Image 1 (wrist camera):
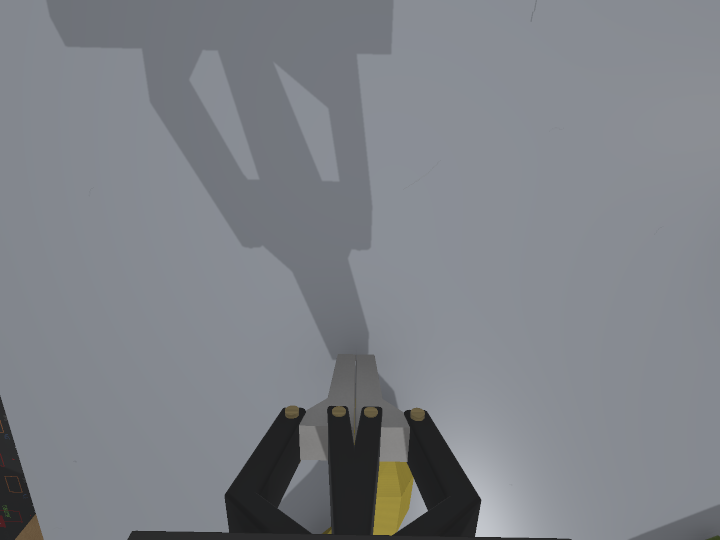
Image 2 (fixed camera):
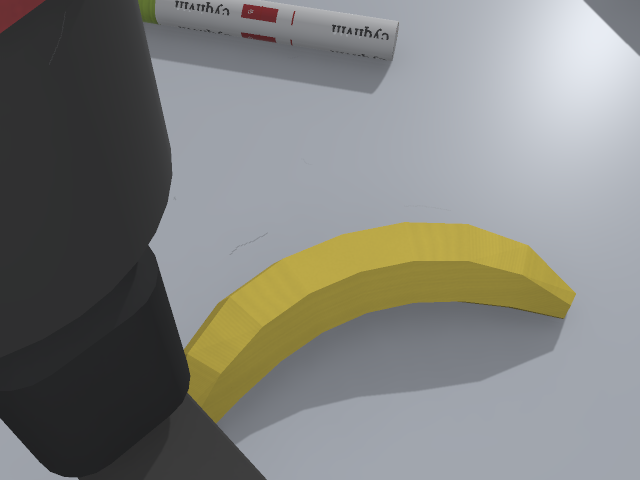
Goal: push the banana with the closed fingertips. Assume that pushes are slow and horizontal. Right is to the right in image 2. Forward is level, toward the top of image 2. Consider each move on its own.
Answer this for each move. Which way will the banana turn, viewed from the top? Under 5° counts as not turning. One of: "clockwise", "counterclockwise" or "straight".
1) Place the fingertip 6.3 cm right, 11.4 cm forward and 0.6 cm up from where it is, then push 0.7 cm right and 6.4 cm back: clockwise
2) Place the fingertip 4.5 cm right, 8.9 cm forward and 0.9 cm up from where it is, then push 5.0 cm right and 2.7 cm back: clockwise
